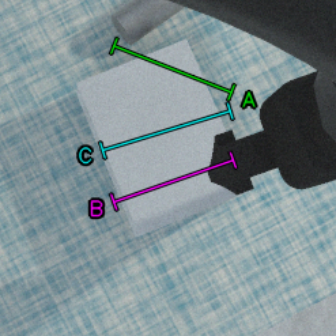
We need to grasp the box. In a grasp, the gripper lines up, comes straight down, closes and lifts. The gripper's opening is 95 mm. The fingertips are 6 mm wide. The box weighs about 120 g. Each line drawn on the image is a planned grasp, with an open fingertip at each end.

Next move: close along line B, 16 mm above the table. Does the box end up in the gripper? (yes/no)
yes
